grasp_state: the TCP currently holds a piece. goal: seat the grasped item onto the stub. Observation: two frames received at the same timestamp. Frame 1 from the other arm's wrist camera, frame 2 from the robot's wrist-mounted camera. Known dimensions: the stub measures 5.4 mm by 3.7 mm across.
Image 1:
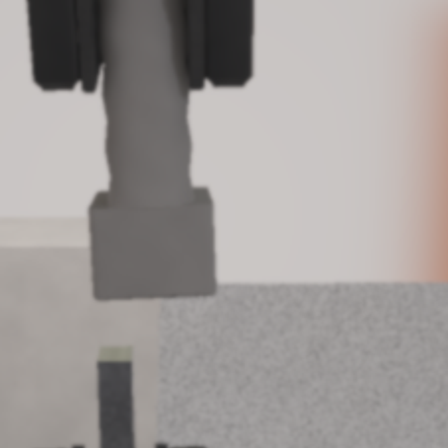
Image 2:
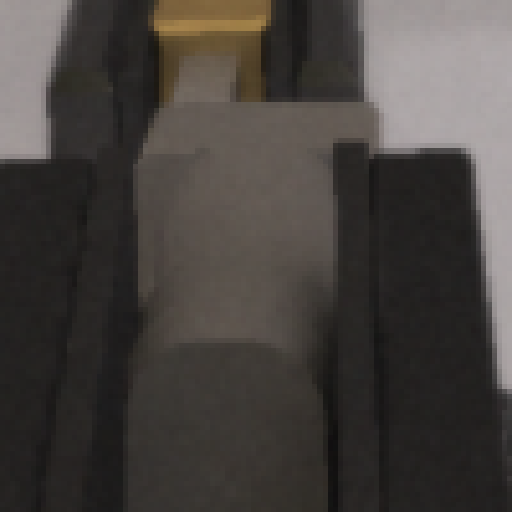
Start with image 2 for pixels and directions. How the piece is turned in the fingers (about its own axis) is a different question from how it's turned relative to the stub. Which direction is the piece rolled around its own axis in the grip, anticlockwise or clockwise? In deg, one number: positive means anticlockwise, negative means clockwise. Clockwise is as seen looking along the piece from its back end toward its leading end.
0
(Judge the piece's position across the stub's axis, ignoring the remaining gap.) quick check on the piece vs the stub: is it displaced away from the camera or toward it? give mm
toward the camera, 0.8 mm
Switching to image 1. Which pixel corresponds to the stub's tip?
(115, 353)
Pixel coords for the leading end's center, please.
(155, 282)
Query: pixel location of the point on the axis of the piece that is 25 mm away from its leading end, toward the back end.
(144, 48)
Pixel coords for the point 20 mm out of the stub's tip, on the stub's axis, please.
(110, 171)
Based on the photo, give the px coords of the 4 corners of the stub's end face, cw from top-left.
(99, 346), (132, 345), (131, 360), (96, 361)
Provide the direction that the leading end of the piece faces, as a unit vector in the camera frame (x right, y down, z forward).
[0.05, 0.99, 0.16]
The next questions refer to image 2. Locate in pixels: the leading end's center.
(269, 228)
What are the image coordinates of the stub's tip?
(195, 187)
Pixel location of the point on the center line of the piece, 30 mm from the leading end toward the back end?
(234, 458)
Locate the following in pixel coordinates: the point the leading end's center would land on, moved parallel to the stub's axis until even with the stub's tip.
(273, 185)
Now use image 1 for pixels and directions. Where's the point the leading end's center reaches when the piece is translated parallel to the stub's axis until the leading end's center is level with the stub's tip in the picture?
(157, 352)
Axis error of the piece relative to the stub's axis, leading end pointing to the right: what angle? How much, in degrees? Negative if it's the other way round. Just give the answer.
1
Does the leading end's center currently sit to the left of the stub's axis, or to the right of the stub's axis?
right
